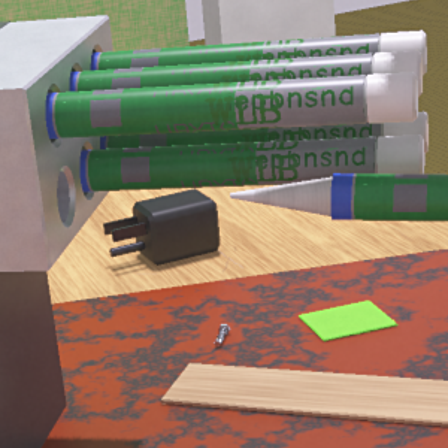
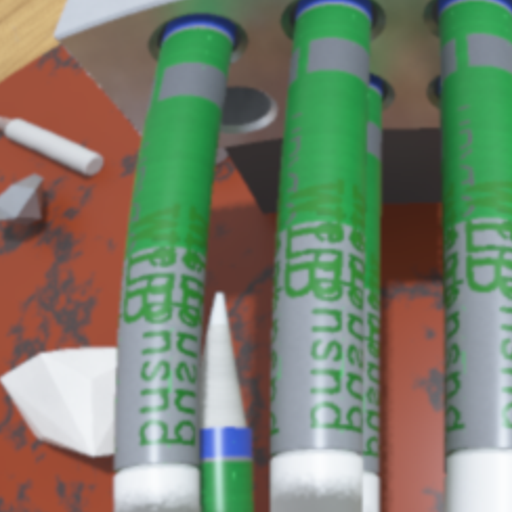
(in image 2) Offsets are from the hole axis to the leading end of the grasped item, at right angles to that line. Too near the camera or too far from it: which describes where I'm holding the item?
Too far from it.
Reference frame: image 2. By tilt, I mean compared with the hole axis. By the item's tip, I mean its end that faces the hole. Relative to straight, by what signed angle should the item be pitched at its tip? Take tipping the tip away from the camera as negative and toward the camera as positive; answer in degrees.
-3°
